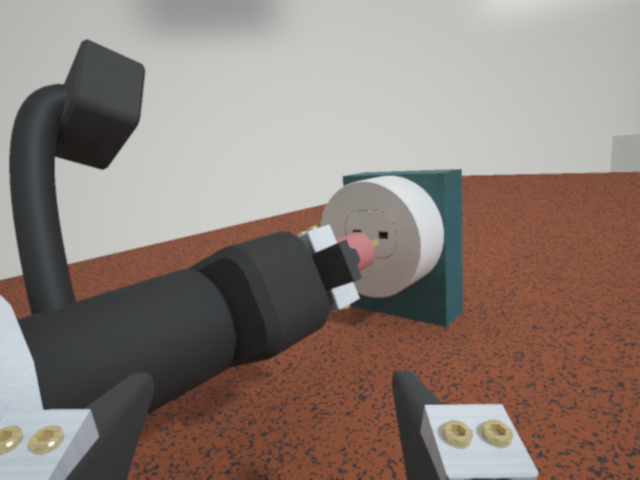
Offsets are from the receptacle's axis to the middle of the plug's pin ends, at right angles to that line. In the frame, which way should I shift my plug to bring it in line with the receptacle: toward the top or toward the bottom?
top
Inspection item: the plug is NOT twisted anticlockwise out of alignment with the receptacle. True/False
False
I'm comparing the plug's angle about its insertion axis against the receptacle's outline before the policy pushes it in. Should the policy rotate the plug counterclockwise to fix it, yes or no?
No.
